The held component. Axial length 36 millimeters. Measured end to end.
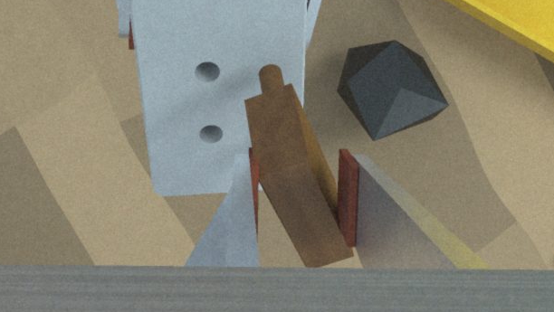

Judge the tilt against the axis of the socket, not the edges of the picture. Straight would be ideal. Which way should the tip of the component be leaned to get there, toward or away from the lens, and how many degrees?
Away from the lens, 2°
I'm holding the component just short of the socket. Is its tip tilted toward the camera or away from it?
Toward the camera.
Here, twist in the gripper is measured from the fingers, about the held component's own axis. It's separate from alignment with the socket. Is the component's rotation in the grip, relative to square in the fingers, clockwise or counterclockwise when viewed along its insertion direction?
Counterclockwise
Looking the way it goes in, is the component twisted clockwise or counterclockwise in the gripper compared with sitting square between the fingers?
It's twisted counterclockwise in the gripper.
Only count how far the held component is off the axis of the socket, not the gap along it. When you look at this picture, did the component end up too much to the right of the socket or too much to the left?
right
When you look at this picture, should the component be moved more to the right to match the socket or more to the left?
left
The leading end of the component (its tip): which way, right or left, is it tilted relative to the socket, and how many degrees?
Left, 2°
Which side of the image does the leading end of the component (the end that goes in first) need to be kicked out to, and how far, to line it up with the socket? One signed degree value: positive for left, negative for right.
-2°
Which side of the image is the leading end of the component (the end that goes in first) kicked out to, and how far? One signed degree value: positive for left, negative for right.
2°
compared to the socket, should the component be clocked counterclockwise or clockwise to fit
clockwise
